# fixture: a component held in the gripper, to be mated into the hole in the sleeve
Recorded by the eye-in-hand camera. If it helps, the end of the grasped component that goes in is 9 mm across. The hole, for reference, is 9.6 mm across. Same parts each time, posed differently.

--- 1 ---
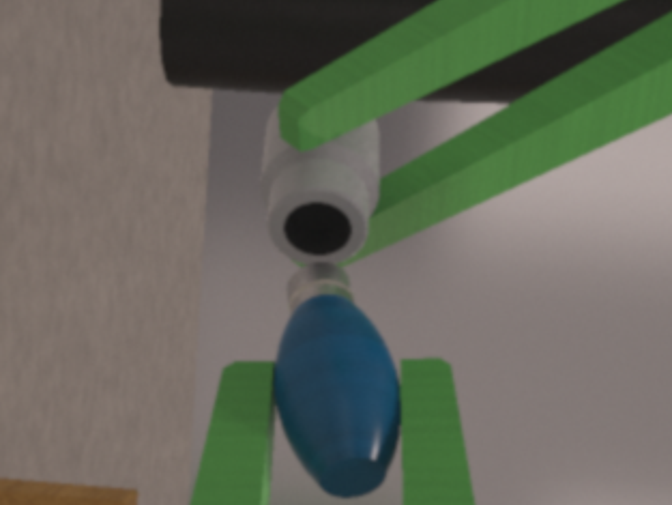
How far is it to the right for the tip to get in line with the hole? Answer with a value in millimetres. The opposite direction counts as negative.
-0.5
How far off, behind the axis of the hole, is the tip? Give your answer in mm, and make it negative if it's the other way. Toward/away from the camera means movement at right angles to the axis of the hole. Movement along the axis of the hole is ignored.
4.1
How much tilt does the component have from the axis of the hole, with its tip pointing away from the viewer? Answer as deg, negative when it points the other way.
-1
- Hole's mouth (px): x=317, y=229
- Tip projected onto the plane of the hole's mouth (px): x=320, y=252
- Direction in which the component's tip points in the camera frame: [-0.15, -0.76, 0.63]

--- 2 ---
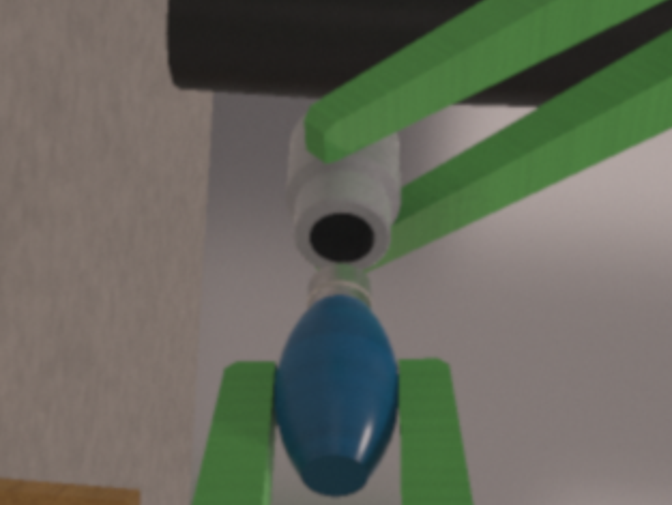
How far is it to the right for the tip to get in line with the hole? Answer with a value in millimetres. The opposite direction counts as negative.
0.0
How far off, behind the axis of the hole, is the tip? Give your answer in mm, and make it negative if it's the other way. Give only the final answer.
0.0
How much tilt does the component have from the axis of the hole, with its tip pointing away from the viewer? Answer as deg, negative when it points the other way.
0
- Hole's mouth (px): x=342, y=238
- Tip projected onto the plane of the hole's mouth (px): x=342, y=238
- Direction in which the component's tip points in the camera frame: [0.01, -0.74, 0.67]

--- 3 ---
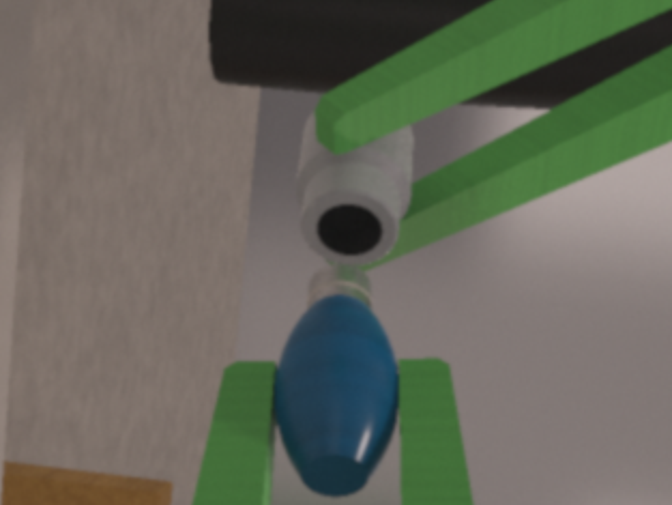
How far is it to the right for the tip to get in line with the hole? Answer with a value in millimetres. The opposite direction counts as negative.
0.5
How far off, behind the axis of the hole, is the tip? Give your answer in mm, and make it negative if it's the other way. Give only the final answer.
1.4
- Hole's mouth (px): x=349, y=230
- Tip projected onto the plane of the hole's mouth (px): x=345, y=237
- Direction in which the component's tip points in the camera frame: [0.01, -0.74, 0.67]

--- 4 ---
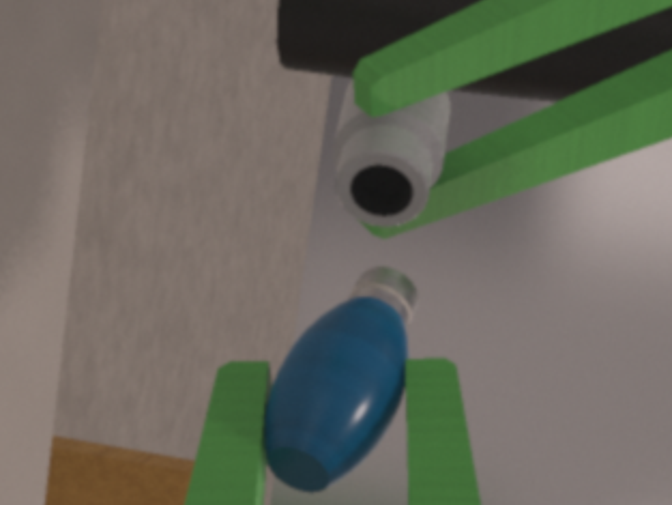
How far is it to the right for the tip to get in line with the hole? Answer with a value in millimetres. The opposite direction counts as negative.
-3.5
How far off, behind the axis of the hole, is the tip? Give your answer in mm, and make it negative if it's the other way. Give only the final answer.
0.7
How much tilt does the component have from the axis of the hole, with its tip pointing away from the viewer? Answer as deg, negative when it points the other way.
-2
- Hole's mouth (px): x=381, y=191
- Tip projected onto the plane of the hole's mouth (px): x=403, y=198
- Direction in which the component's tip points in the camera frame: [0.34, -0.71, 0.62]

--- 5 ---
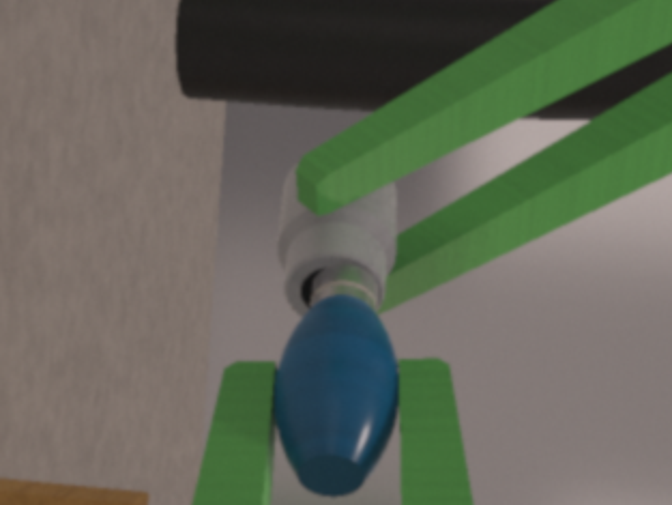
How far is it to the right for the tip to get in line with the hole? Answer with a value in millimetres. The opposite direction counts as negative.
-1.5
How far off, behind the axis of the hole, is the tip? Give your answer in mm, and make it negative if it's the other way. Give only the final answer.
-1.4
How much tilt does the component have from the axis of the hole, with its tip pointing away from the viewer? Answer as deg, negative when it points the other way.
0
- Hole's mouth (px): x=334, y=292
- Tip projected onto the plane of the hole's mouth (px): x=345, y=285
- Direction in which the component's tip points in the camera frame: [0.04, -0.74, 0.67]

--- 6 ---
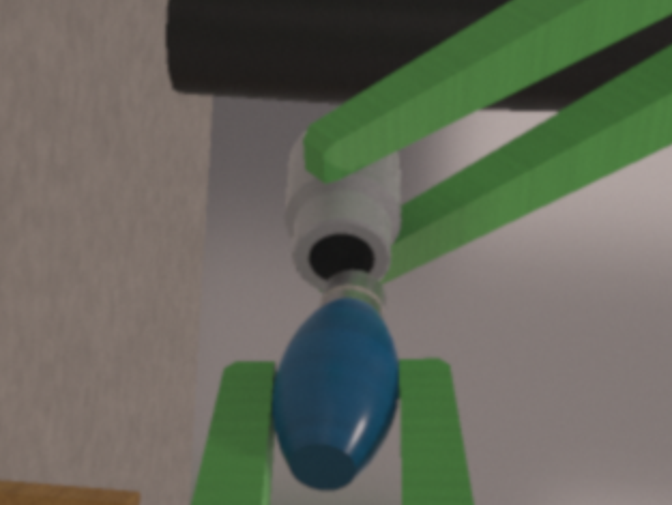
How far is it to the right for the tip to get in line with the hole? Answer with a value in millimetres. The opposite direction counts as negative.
-2.0
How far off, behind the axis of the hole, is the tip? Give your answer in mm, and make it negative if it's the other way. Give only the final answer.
0.9
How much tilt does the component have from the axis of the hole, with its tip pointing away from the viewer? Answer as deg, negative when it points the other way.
5
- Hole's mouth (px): x=341, y=259
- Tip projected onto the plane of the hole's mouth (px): x=355, y=264
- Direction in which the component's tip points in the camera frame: [0.11, -0.68, 0.72]

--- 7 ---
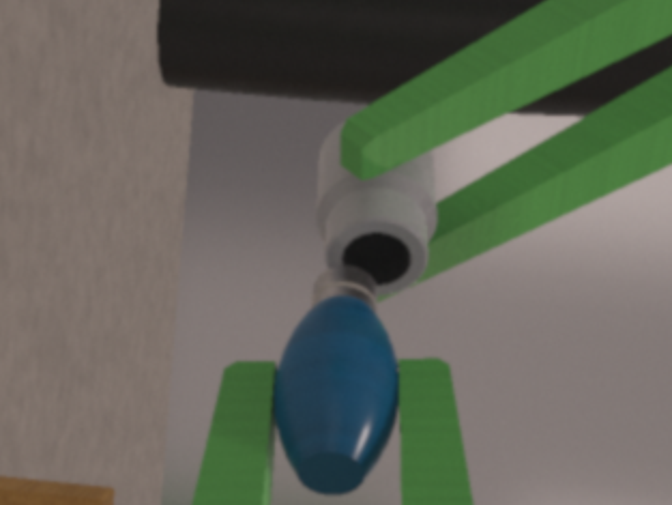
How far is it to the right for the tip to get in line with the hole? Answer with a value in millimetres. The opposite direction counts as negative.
4.3
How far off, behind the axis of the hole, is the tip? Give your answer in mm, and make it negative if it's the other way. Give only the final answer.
4.4
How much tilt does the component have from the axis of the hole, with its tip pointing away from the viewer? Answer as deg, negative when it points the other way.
1
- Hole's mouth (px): x=376, y=259
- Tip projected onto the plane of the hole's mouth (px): x=345, y=283
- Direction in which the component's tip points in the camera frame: [0.04, -0.73, 0.68]

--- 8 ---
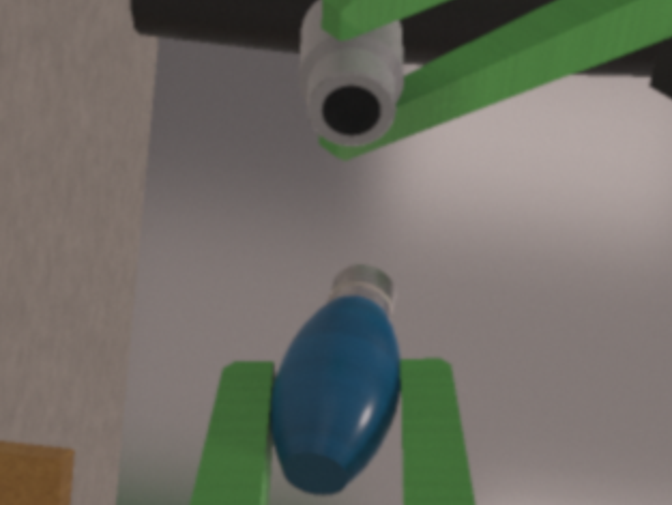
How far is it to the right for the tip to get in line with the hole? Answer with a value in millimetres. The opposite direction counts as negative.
-1.9
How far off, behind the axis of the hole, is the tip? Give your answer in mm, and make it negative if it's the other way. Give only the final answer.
1.8
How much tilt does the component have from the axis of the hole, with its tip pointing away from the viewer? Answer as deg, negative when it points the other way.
1
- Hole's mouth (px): x=351, y=111
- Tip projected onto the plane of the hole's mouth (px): x=363, y=120
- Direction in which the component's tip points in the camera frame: [0.18, -0.73, 0.66]
